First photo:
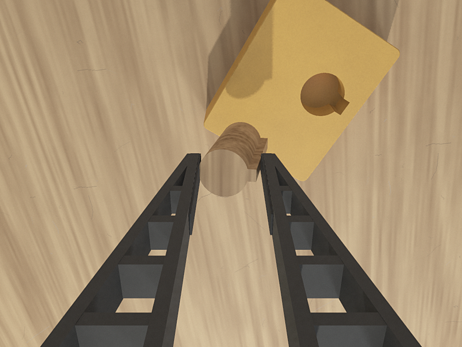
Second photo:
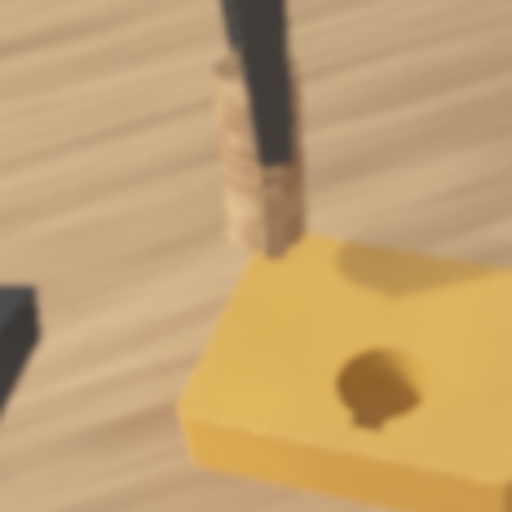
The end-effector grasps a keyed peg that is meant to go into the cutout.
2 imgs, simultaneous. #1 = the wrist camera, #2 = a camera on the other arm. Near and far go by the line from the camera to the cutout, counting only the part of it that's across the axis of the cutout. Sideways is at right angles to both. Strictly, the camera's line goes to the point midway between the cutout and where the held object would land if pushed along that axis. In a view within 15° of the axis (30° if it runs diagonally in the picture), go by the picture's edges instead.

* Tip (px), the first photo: (241, 141)
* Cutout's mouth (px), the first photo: (322, 94)
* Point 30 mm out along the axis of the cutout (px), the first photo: (338, 117)
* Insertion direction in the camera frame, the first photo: [0.01, -0.44, 0.90]
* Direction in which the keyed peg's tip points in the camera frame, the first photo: [0.18, -0.35, 0.92]
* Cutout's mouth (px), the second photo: (382, 383)
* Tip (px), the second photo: (267, 230)
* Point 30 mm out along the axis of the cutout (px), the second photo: (374, 281)
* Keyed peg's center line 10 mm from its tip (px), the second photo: (264, 189)
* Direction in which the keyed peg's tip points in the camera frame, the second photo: [0.01, 0.78, 0.63]
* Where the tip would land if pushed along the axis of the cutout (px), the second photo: (275, 279)
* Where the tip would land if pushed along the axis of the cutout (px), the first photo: (240, 129)

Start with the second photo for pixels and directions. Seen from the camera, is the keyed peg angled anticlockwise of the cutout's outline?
Yes

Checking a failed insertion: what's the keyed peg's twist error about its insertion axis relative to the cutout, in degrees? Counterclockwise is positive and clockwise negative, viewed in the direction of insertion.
31°

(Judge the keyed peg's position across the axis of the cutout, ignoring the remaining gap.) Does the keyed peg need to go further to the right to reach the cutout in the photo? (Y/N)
Y

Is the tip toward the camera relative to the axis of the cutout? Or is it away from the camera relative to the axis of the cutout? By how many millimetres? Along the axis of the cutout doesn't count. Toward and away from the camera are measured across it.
Away, 32.2 mm

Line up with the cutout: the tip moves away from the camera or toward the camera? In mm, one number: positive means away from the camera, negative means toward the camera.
-32.2

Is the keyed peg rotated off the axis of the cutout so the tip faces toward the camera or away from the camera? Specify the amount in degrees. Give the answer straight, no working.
Toward, 11°
